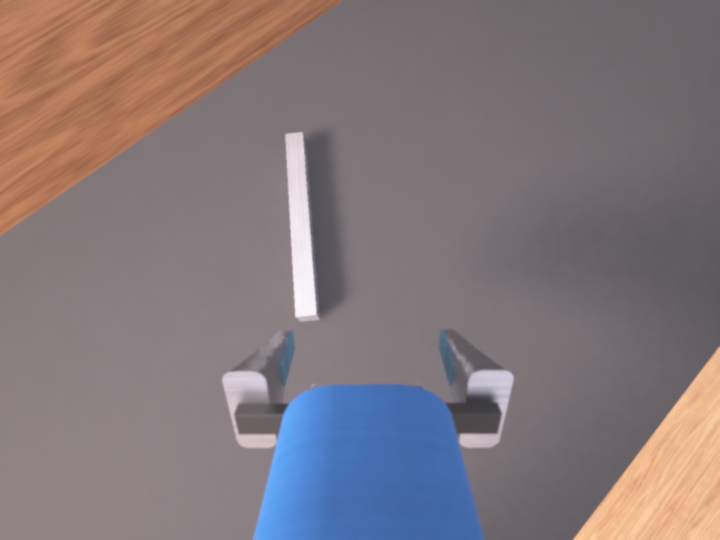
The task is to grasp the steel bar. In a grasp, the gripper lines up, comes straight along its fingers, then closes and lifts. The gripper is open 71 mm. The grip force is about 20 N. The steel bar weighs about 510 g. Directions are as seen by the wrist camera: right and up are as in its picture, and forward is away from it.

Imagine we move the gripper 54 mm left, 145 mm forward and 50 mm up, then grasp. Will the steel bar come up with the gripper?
Yes.

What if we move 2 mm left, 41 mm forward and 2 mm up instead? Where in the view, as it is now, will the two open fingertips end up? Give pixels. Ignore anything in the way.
(302, 323) and (420, 322)

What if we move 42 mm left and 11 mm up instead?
(208, 316) and (353, 315)
